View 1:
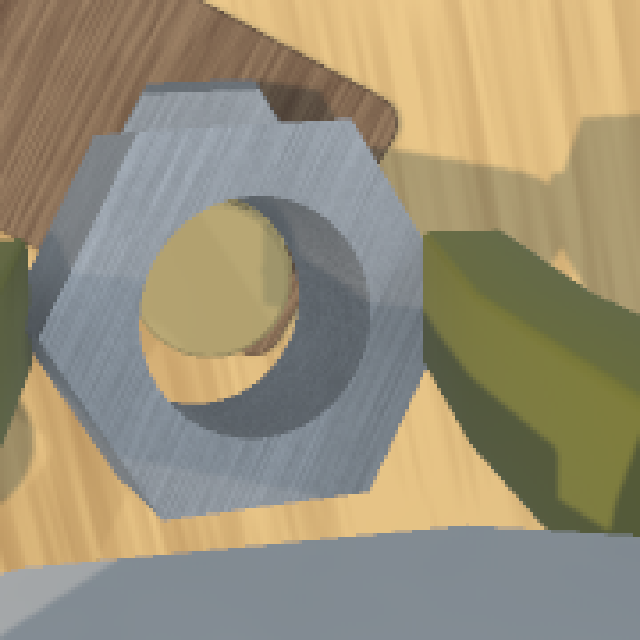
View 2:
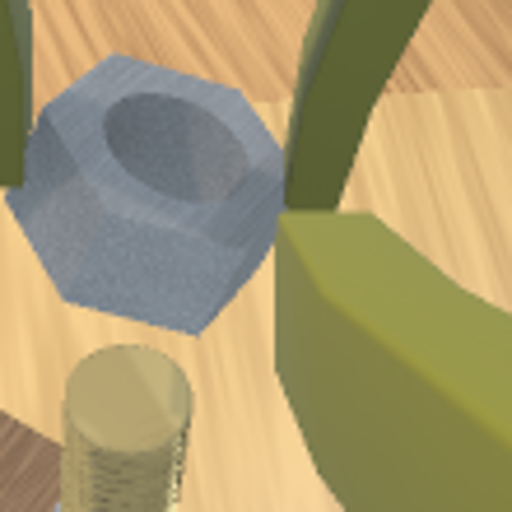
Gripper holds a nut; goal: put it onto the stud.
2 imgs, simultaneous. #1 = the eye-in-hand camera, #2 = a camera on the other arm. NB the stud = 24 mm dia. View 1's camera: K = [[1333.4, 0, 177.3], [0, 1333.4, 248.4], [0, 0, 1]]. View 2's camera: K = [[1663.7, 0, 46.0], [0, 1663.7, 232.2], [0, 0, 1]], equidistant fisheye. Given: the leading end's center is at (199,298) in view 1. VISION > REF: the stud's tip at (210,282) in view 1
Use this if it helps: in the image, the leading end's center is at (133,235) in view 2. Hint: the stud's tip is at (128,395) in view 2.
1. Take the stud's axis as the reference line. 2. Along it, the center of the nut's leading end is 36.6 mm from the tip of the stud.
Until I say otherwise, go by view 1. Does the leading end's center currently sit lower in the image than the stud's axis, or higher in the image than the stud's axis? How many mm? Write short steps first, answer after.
Leading end at (199,298), stud at (210,282)
Gap along the axis ≈ 36.6 mm
Pushed straight on, it lands at (197,230)
Its miss has a component of 51.3 px up in the image
Scale that way ≈ 6.85 px/mm
Offset = 51.3 / 6.85 = 7.5 mm
Final answer: Higher, 7.5 mm
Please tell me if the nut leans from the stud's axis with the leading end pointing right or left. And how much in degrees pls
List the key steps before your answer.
Leading end at (199,298)
20 mm back along its center line: (256,317)
If it were straight, that would be at (200,350)
The difference has a component of 55.9 px right
At about 9.99 px/mm, that's 55.9 / 9.99 = 5.6 mm
Its back end leans asin(5.6 / 20) = 16° that way, so its leading end points left
Final answer: Left, 16°
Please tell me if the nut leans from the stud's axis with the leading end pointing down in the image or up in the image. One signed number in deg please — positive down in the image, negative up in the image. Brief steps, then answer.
Leading end at (199,298)
20 mm back along its center line: (256,317)
If it were straight, that would be at (200,350)
The difference has a component of 30.0 px up in the image
At about 9.59 px/mm, that's 30.0 / 9.59 = 3.1 mm
Its back end leans asin(3.1 / 20) = 9° that way, so its leading end points down in the image
Final answer: +9
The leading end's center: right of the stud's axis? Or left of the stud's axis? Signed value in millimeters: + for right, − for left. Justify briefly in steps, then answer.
Leading end at (199,298), stud at (210,282)
Gap along the axis ≈ 36.6 mm
Pushed straight on, it lands at (197,230)
Its miss has a component of 13.0 px left
Scale that way ≈ 7.04 px/mm
Offset = 13.0 / 7.04 = 1.8 mm
Final answer: -1.8
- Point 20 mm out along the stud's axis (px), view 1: (212,321)
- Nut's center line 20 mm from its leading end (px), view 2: (176,148)
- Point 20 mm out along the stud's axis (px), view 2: (135,332)
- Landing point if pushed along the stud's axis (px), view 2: (122,360)
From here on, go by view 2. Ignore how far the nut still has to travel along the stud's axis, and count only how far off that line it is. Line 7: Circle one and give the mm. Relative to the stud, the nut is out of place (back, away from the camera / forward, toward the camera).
Back, away from the camera, 7.5 mm
